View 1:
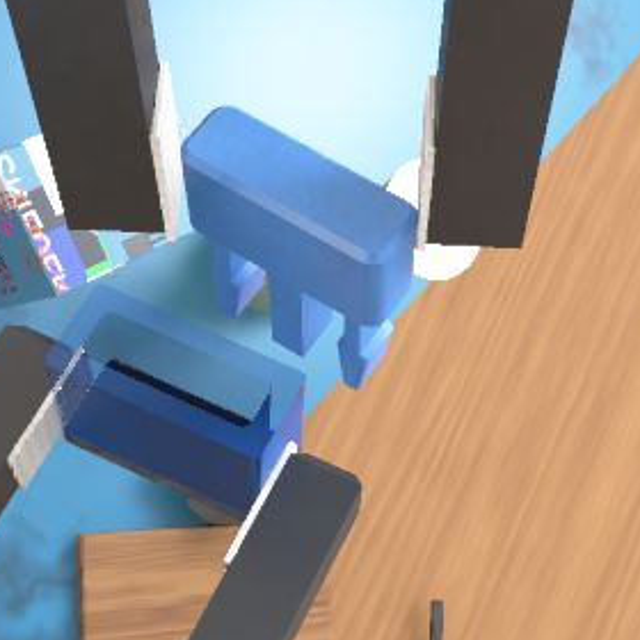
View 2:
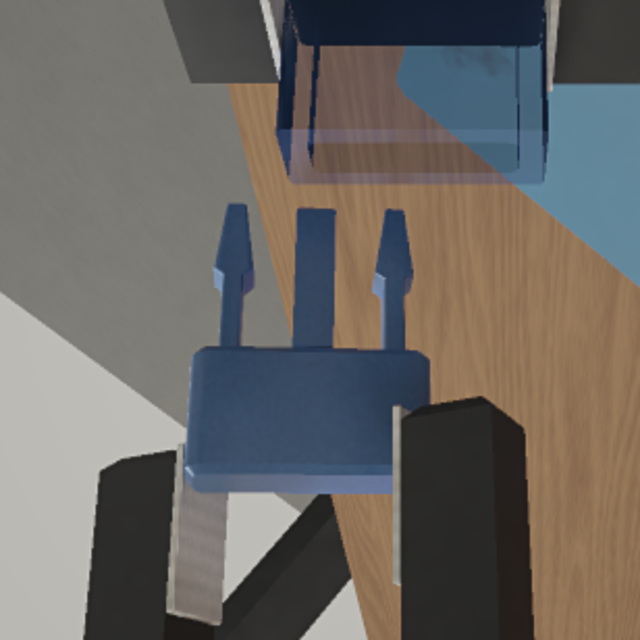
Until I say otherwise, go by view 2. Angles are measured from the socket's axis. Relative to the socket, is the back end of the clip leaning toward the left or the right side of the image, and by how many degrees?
Toward the right side, 2 degrees
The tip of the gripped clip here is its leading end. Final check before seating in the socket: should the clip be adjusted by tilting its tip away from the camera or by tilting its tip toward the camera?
It should be adjusted by tilting its tip 2° toward the camera.
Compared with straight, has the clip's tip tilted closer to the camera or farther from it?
Farther from the camera.
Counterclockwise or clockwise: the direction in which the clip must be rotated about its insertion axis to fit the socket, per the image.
counterclockwise
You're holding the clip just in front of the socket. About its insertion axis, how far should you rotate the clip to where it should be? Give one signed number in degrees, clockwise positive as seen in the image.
-8°
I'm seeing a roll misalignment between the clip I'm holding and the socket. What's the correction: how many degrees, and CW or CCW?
8° CCW
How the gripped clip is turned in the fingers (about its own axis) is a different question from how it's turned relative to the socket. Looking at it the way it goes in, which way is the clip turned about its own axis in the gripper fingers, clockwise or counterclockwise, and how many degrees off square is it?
31° clockwise
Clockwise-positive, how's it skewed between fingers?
+31°
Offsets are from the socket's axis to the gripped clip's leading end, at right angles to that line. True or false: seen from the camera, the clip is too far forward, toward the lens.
False
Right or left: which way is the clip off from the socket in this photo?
It's off to the left.
